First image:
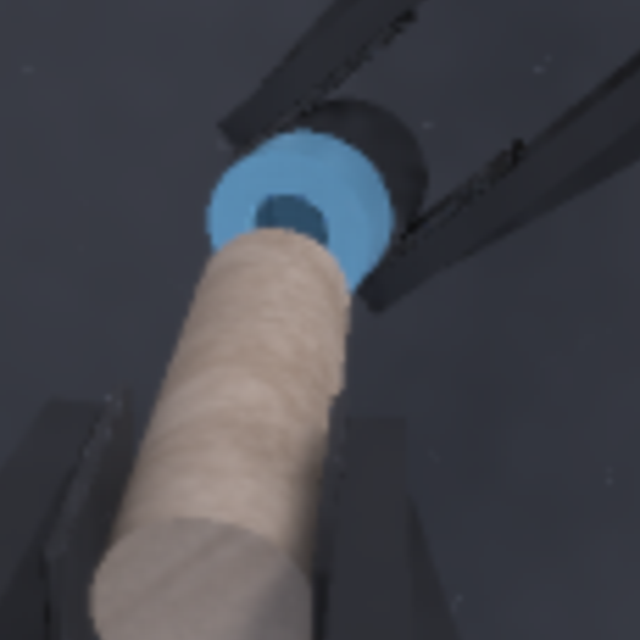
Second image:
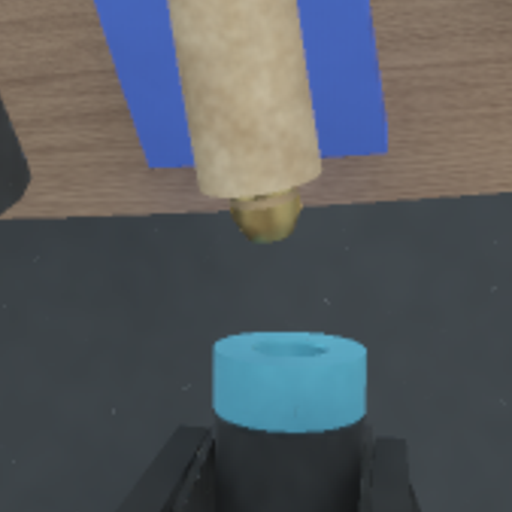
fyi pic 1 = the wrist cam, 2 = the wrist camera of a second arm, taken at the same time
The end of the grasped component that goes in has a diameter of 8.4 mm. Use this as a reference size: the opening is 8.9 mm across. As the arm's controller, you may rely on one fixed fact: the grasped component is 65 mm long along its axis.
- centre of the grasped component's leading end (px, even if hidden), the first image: (279, 274)
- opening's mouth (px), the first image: (288, 232)
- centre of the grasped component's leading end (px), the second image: (270, 234)
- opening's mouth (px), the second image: (290, 347)
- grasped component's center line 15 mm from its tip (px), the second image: (249, 111)
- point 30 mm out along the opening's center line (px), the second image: (296, 106)
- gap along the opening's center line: 15 mm
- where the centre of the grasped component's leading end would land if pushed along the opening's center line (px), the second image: (268, 354)
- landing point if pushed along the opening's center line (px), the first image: (326, 228)
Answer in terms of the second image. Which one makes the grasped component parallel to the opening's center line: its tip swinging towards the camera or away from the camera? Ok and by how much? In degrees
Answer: 12 degrees towards
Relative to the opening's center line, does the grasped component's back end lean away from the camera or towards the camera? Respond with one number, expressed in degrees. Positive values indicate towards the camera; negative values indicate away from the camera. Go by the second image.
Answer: +12
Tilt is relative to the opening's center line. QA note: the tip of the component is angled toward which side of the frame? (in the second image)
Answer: Right
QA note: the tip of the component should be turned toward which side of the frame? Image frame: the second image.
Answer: Left
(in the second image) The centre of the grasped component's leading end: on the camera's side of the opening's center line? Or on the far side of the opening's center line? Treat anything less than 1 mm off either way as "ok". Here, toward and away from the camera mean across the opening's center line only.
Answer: camera's side
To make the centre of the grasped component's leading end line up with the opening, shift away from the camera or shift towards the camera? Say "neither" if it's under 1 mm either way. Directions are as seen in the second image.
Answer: away
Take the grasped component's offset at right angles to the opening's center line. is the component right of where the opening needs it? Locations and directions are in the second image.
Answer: no
